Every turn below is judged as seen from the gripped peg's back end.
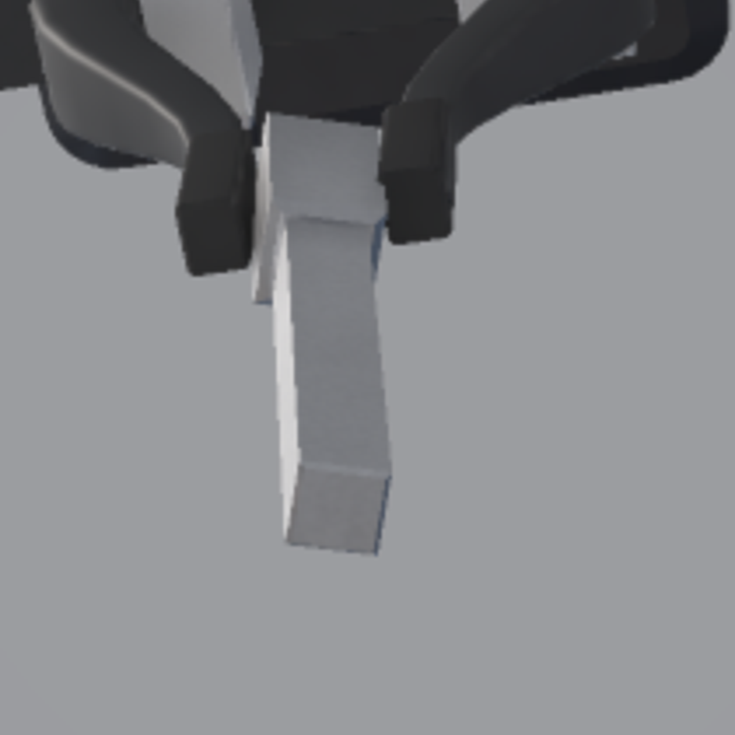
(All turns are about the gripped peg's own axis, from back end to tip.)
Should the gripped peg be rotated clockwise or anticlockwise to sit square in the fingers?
clockwise
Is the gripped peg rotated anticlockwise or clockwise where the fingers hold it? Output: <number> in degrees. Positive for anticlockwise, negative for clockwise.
20
